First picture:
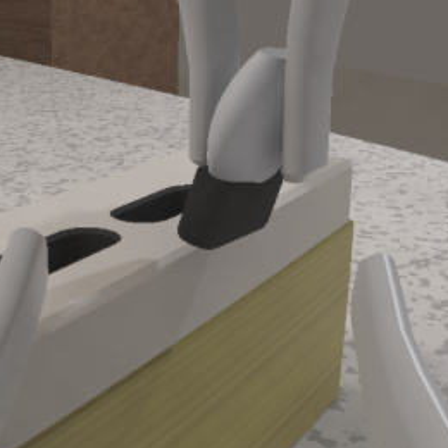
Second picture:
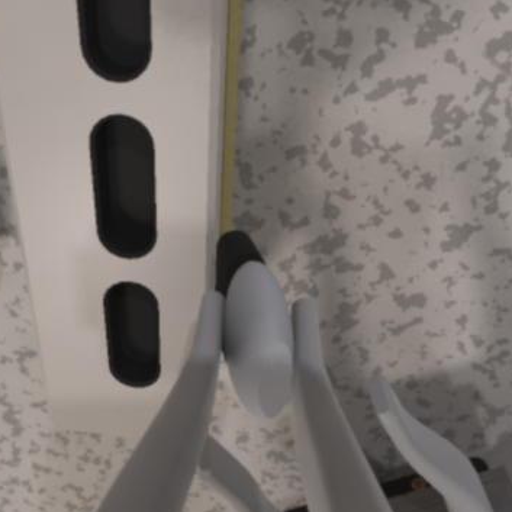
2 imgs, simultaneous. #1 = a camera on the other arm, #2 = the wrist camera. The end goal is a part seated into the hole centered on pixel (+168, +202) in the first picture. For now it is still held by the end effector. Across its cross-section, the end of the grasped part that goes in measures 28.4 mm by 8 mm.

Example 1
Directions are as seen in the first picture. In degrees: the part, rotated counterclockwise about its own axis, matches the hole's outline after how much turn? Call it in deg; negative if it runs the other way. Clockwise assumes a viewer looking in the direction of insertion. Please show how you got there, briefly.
Across its leading end, its midline runs from (206, 220) to (240, 238)
Matched to the hole, that would run from (206, 220) to (240, 238)
So it's rolled about 0°
So: 0
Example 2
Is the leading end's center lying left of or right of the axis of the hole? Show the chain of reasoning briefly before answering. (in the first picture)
Leading end at (223, 229), hole at (168, 202)
Gap along the axis ≈ 3.3 mm
Pushed straight in, it lands at (222, 246)
Its miss has a component of 55.4 px right
Scale that way ≈ 4.9 px/mm
Offset = 55.4 / 4.9 = 11.3 mm
So: Right
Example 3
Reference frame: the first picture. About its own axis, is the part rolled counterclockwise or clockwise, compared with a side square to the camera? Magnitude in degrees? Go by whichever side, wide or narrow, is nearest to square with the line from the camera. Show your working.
Across its leading end, its midline runs from (206, 220) to (240, 238)
Square to the camera, that would run from (204, 222) to (242, 236)
So it's rolled about 22° clockwise
So: 22° clockwise
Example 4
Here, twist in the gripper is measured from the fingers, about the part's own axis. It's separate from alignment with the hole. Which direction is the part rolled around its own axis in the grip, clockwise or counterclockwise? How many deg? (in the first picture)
1° counterclockwise
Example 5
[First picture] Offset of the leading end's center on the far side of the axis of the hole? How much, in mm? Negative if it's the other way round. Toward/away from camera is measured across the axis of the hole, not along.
-29.3
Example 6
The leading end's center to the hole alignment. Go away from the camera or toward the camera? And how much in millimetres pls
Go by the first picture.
29.3 mm away
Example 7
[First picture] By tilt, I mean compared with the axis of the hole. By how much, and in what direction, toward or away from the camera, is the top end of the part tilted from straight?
5° toward the camera
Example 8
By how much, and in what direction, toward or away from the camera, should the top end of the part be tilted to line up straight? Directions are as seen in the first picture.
5° away from the camera
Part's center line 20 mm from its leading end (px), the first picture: (258, 130)
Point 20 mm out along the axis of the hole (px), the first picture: (169, 112)
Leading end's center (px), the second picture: (231, 284)
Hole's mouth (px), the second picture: (124, 191)
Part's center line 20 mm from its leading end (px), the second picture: (253, 334)
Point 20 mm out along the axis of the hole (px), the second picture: (100, 236)
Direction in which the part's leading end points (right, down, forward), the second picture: [-0.20, -0.45, 0.87]
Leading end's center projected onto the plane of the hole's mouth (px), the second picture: (232, 276)
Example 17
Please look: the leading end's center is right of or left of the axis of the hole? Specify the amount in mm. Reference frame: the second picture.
28.6 mm right
